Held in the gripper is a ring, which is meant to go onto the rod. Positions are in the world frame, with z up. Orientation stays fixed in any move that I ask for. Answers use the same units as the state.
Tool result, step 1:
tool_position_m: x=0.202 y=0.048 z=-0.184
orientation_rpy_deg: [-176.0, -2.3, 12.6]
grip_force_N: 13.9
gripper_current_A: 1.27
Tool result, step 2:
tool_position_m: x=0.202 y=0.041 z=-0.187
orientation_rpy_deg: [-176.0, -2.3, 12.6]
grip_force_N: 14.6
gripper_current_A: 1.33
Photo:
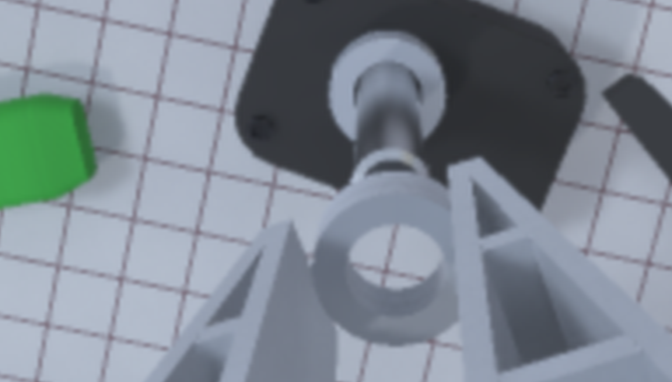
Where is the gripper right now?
x=0.202 y=0.041 z=-0.187

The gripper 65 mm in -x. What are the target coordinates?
x=0.137 y=0.041 z=-0.187
